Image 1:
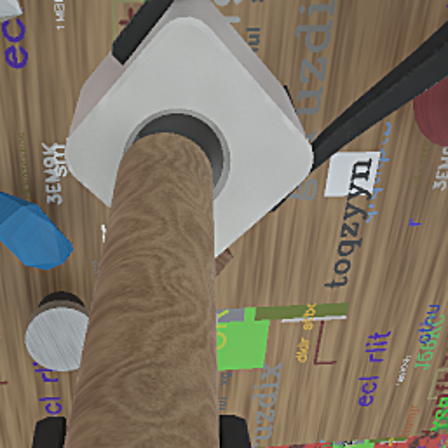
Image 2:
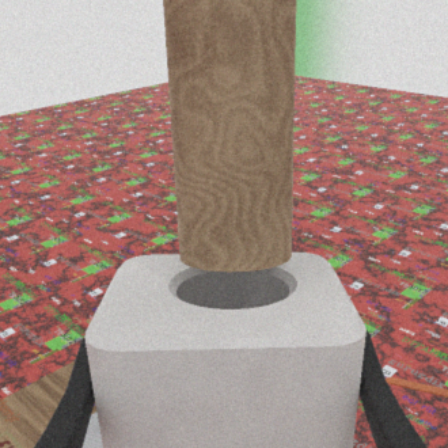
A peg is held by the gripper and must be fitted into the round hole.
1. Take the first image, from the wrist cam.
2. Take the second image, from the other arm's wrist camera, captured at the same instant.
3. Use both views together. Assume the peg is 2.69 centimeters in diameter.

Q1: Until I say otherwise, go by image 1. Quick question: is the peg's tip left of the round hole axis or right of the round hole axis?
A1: Left
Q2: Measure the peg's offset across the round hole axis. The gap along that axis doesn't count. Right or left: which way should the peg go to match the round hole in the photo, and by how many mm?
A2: Right, 3.3 mm
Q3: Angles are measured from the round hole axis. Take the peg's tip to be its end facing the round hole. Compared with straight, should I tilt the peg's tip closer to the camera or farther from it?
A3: Farther from the camera.
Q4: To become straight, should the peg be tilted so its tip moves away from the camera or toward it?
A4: It should be tilted so its tip moves away from the camera.
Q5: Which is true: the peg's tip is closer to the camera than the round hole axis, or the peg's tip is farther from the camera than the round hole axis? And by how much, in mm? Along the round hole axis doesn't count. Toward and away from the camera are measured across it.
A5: Farther, 2.0 mm
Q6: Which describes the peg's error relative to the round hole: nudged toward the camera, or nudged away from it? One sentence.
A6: It's nudged away from the camera.
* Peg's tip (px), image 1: [164, 181]
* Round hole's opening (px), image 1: [176, 165]
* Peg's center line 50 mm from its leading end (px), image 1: [156, 284]
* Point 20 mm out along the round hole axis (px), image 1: [177, 195]
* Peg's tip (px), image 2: [235, 256]
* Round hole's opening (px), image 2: [233, 282]
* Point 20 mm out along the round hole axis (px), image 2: [231, 198]
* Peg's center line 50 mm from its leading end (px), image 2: [230, 17]
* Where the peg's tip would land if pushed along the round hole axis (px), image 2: [235, 276]
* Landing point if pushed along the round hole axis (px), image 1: [164, 173]
